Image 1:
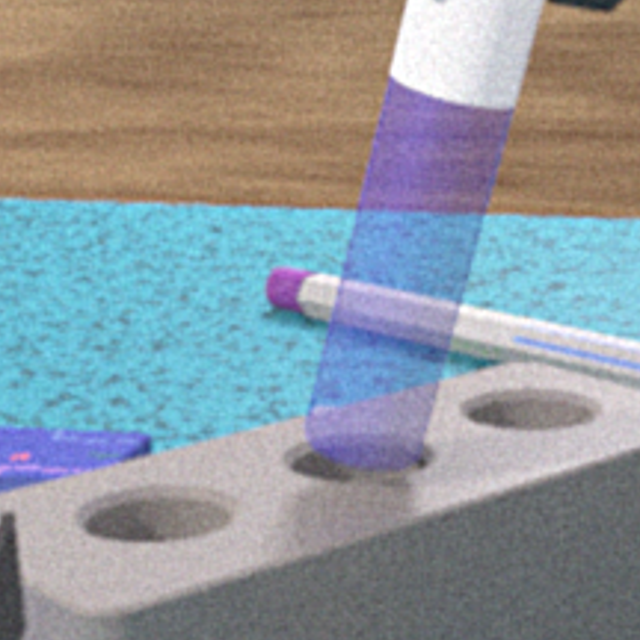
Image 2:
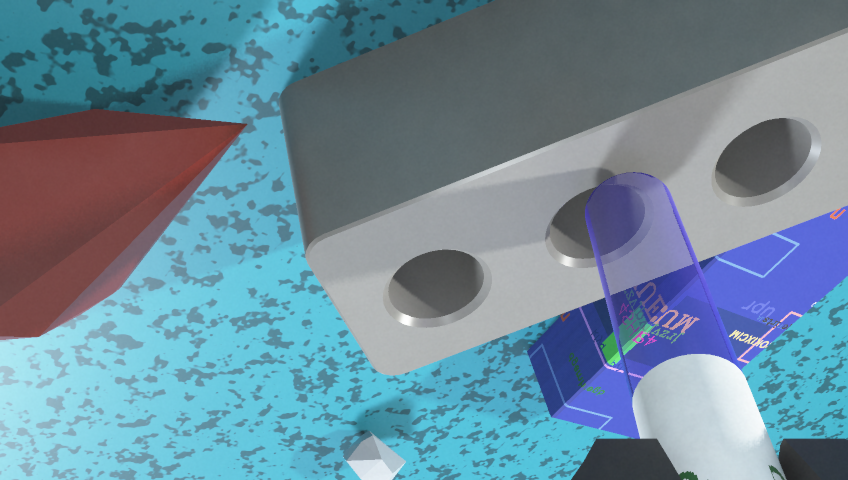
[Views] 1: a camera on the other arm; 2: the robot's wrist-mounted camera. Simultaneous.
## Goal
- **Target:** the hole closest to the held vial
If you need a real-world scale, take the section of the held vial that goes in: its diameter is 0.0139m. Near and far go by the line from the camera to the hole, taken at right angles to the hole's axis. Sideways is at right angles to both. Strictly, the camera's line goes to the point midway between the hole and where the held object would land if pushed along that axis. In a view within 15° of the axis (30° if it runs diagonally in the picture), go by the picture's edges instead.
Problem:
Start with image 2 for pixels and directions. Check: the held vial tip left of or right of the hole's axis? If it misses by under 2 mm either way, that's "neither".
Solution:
right
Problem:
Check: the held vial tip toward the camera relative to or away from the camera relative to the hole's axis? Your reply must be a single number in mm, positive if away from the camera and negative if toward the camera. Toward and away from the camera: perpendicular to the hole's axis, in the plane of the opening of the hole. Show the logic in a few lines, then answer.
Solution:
Image 2: tip at (627, 207), hole at (599, 227)
Image 1: tip at (360, 447), hole at (358, 456)
Let g be the gap along the axis, d the offset away from image 2's camera, and s the offset to the right in image 2
s ≈ 5.5 mm
In image 2 it looks -1.0 mm out along the axis: 0.75 g + 0.67 d - 0.01 s = -1.0
In image 1 it looks 0.2 mm across the axis (right is positive): -0.73 d - 0.69 s = 0.2
Solving: g = 3.6 mm, d = -5.5 mm
So: -5.5
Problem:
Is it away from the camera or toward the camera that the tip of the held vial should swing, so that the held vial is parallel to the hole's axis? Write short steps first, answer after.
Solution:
If it were straight, the held vial would be seen about 48° from end-on
It's seen about 33° from end-on
Its rear end leans 48 - 33 = 15° toward the camera, so its tip points away from the camera
So: toward
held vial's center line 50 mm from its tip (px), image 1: (466, 37)
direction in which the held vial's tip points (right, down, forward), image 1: [-0.23, 0.91, 0.34]
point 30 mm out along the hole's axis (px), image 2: (667, 365)
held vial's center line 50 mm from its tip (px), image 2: (700, 430)
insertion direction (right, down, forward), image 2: [-0.20, -0.68, 0.70]
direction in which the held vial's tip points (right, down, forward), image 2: [0.00, -0.55, 0.83]
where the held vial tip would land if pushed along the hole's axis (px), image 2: (619, 192)
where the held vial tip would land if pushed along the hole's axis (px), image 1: (361, 477)
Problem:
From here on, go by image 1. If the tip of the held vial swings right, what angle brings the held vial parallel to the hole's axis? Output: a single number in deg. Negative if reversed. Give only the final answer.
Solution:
15
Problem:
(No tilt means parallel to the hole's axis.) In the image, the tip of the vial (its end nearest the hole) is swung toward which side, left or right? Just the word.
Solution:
left
